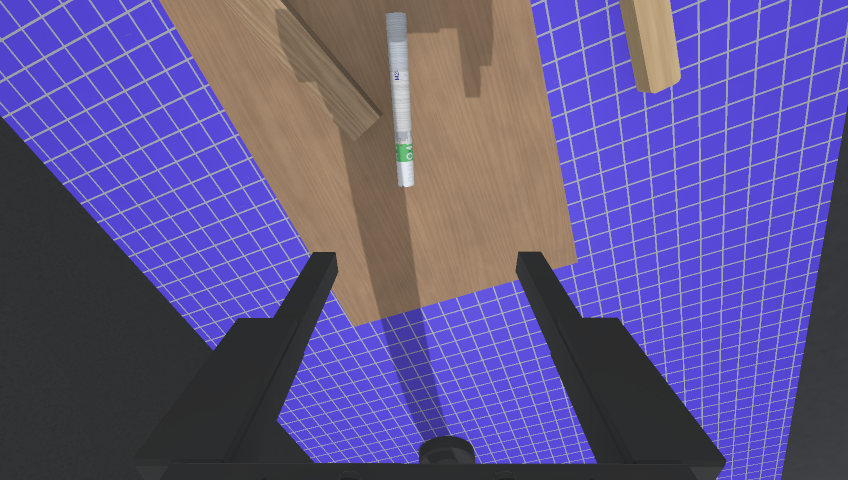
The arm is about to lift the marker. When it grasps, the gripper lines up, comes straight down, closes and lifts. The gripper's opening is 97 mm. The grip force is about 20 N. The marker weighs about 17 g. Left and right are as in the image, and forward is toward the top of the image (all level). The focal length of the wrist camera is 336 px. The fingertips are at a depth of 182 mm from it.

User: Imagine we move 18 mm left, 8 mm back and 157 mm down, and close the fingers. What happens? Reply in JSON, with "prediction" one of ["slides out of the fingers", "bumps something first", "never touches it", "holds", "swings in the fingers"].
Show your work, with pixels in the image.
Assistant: Open fingertips: (357, 184) and (457, 184)
Their height above the table: 13 mm
Way in: clear.
The fingers overlap it by 3 mm from their tips.
They meet a corner or a slope.
That's too steep for friction to hold.
Answer: {"prediction": "slides out of the fingers"}

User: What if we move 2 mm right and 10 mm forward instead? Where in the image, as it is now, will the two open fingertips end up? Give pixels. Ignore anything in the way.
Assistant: (338, 244) and (522, 243)

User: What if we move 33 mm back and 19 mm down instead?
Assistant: (350, 290) and (502, 290)

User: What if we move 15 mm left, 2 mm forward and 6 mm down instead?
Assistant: (312, 252) and (487, 251)

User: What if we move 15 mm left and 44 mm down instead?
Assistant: (331, 226) and (478, 226)

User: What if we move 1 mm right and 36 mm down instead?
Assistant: (351, 232) and (503, 231)

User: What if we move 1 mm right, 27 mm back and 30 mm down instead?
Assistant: (353, 272) and (501, 272)

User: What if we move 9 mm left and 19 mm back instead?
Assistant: (326, 289) and (496, 289)

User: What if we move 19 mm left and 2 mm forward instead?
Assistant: (301, 257) and (481, 256)
